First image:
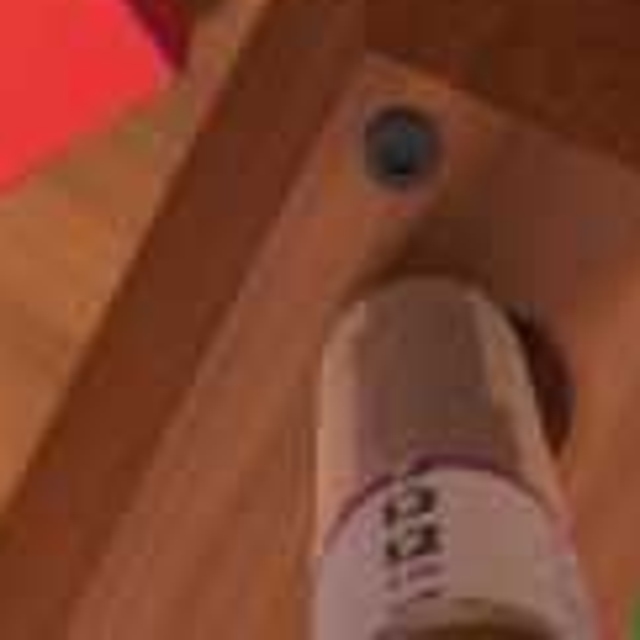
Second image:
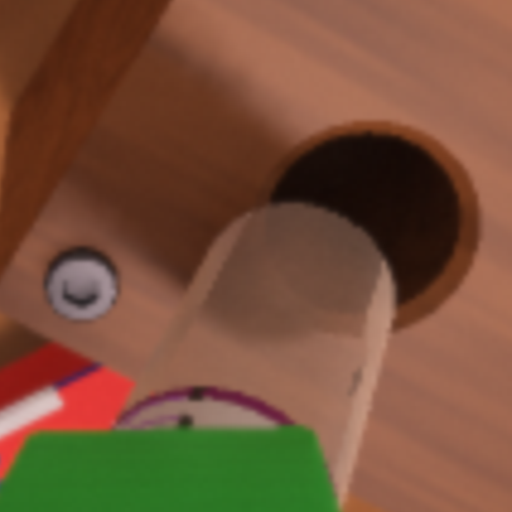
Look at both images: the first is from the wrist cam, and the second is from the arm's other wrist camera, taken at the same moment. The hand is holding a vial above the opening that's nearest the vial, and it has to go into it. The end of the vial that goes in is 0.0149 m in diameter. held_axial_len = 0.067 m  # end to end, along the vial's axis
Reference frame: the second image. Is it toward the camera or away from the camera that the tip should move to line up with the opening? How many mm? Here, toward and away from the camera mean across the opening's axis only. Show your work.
The second image: tip at (298, 291), opening at (365, 231)
The first image: tip at (422, 380), opening at (473, 417)
Let g be the gap along the axis, d the offset away from the second image's camera, and s the offset to the right in the second image
s ≈ -6.3 mm
In the second image it looks 2.4 mm out along the axis: 0.4 g + 0.91 d + 0.05 s = 2.4
In the first image it looks -2.7 mm out along the axis: 0.58 g + 0.24 d + 0.78 s = -2.7
Solving: g = 3.2 mm, d = 1.6 mm
Answer: Toward, 1.6 mm
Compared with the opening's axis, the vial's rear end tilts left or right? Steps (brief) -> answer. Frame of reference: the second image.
Tip at (298, 291)
20 mm back along its center line: (251, 406)
If it were straight, that would be at (332, 414)
The difference has a component of 74.2 px left
At about 15.24 px/mm, that's 74.2 / 15.24 = 4.9 mm
Its rear end leans asin(4.9 / 20) = 14° that way, so its tip points right
Answer: Left
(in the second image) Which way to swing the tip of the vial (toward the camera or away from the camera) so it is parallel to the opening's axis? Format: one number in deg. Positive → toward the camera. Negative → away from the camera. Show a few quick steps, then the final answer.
Tip at (298, 291)
20 mm back along its center line: (251, 406)
If it were straight, that would be at (332, 414)
The difference has a component of 27.8 px toward the camera
At about 13.53 px/mm, that's 27.8 / 13.53 = 2.1 mm
Its rear end leans asin(2.1 / 20) = 6° that way, so its tip points away from the camera
Answer: +6
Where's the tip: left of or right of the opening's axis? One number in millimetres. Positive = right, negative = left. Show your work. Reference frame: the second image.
Tip at (298, 291), opening at (365, 231)
Gap along the axis ≈ 3.1 mm
Pushed straight in, it lands at (293, 274)
Its miss has a component of 81.6 px left
Scale that way ≈ 12.93 px/mm
Offset = 81.6 / 12.93 = 6.3 mm
Answer: -6.3
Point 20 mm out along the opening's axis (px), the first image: (496, 624)
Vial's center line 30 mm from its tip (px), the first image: (445, 577)
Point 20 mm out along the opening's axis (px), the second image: (409, 343)
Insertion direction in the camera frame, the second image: [-0.07, -0.36, 0.93]
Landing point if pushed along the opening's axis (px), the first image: (420, 353)
